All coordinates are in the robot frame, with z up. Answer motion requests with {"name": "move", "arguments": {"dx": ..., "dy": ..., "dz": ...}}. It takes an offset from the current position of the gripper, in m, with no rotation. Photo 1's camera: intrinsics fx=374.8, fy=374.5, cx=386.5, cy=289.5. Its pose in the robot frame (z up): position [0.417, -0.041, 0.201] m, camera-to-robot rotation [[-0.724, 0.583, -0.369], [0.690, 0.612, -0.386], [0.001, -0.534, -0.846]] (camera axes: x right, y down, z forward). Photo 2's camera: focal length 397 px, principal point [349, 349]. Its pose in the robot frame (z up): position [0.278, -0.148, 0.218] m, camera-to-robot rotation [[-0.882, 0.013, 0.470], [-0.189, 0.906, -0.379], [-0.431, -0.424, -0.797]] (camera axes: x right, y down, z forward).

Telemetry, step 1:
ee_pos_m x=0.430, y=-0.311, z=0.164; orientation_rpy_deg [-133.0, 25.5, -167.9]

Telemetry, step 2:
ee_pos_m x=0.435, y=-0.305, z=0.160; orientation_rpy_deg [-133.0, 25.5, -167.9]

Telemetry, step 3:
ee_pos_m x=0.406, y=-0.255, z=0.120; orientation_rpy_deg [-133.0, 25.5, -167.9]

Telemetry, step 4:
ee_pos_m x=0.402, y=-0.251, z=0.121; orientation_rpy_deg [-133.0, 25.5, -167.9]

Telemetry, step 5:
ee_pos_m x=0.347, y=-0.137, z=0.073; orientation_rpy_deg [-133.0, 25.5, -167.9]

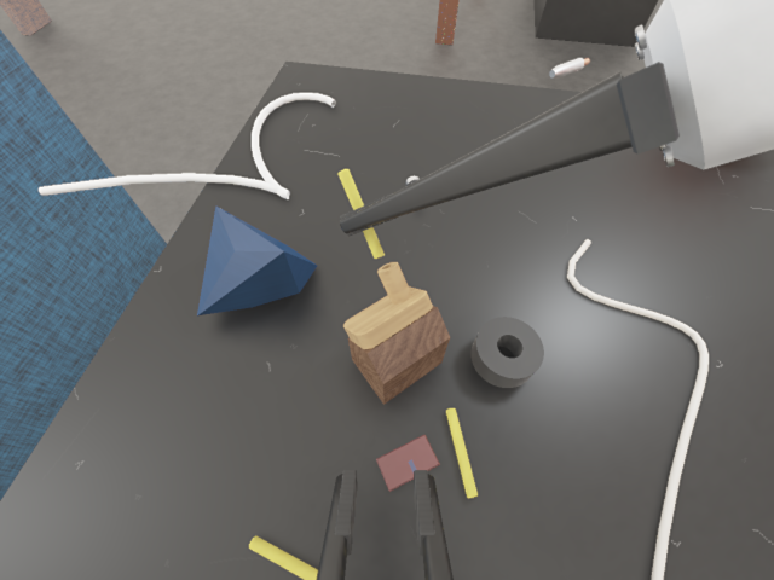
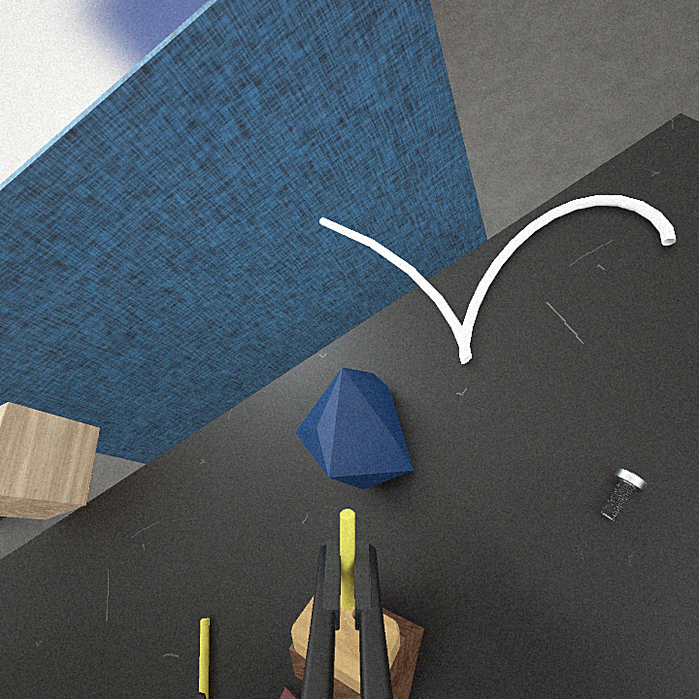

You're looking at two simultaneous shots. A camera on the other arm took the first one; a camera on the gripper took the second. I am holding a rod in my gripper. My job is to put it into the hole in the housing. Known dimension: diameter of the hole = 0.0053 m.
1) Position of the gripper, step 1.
x=0.430, y=-0.311, z=0.164

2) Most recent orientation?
[-133.0, 25.5, -167.9]
